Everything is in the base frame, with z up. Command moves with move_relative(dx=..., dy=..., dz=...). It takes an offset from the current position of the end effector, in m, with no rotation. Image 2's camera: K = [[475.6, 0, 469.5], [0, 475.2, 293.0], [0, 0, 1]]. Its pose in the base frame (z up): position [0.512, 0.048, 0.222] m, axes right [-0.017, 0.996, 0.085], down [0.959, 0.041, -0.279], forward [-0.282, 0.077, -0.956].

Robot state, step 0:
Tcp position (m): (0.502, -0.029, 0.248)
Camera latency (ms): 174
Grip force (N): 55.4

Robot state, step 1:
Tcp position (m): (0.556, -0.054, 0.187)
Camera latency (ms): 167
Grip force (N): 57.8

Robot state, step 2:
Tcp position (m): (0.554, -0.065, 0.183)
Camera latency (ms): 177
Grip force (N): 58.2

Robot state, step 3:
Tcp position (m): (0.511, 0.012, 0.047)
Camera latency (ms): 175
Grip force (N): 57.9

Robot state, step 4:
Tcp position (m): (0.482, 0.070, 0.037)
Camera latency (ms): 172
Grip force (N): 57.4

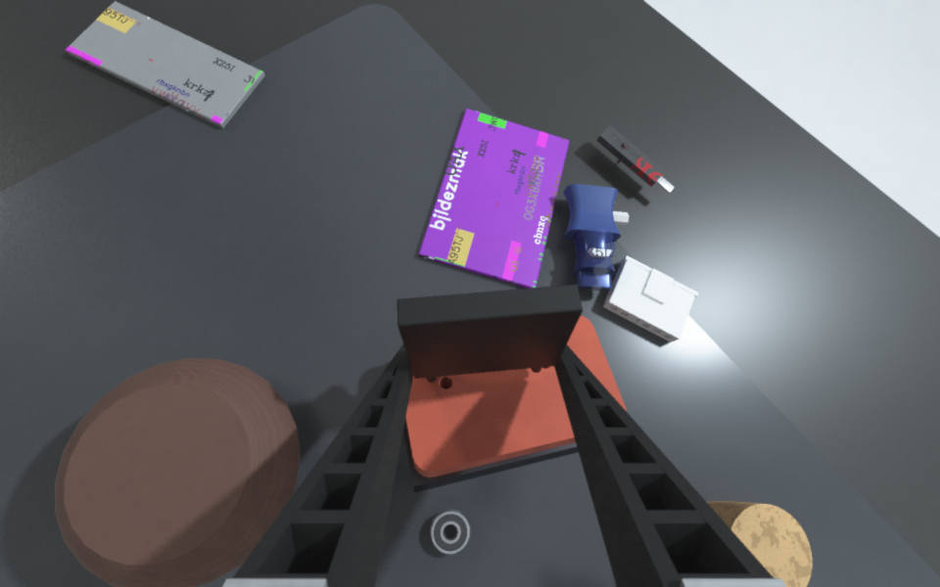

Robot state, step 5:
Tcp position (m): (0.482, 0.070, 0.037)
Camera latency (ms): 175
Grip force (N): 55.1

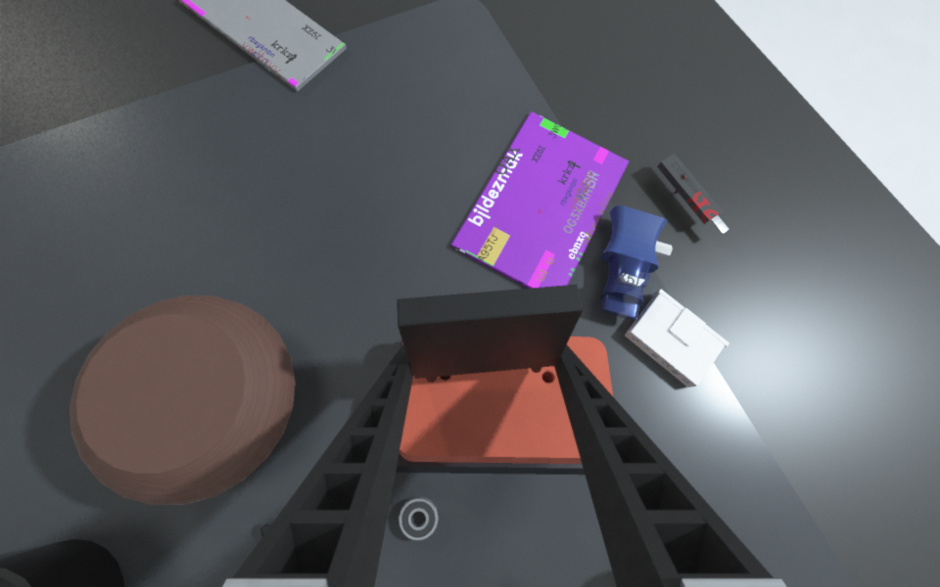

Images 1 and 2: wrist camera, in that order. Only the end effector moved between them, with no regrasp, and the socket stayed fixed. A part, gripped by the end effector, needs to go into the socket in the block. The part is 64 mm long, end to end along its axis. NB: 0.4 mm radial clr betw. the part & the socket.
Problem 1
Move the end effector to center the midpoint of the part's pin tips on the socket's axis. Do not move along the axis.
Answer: move_relative(dx=0.000, dy=0.006, dz=0.000)

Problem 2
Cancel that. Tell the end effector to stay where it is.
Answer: move_relative(dx=0.000, dy=0.000, dz=0.000)

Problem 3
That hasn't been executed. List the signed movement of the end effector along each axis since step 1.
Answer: (-0.074, 0.124, -0.150)
